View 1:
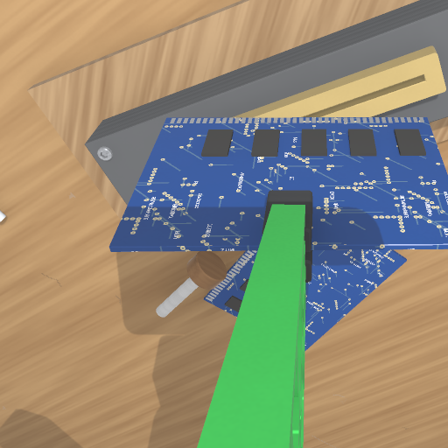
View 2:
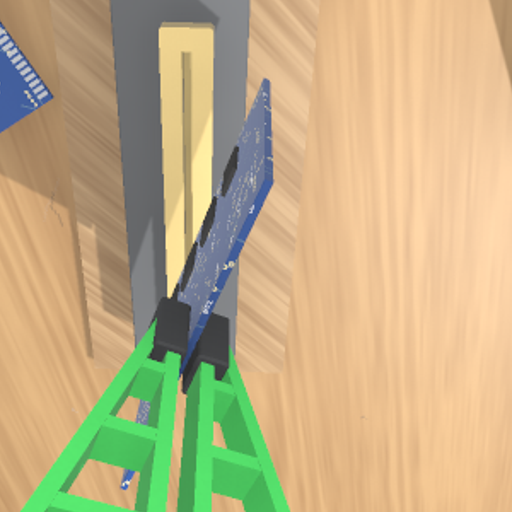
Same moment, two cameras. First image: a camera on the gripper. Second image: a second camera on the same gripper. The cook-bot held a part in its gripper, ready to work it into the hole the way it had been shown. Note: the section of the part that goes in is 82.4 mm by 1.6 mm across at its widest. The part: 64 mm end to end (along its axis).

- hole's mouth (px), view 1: (305, 119)
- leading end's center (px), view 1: (297, 119)
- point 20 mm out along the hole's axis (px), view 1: (303, 146)
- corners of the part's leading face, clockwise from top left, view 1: (172, 117), (421, 116), (420, 121), (173, 122)
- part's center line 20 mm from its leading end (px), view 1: (296, 151)
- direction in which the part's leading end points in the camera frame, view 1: [-0.02, -0.62, 0.78]
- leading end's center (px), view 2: (205, 222)
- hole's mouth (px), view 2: (187, 206)
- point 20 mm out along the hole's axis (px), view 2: (184, 237)
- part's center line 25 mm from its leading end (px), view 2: (198, 267)
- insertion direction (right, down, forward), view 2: [0.00, -0.60, 0.80]
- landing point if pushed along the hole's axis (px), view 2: (206, 205)
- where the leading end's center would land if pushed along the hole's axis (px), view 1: (298, 105)
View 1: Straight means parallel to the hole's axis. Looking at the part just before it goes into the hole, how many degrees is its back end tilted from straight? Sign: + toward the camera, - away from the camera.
-2°
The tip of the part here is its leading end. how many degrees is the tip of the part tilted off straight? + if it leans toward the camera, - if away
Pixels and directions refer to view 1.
+2°
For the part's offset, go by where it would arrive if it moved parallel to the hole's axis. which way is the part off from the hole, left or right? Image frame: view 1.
left
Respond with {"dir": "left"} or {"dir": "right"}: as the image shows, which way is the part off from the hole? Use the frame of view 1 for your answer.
{"dir": "left"}
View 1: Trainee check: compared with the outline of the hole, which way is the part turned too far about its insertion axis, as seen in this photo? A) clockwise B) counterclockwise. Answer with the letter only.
A
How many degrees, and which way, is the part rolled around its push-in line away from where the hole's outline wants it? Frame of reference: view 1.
21° clockwise.
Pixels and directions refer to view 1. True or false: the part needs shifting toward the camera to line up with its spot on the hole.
False
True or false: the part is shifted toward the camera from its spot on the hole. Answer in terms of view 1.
True
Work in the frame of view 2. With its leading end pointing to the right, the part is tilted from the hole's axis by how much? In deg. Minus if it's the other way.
2
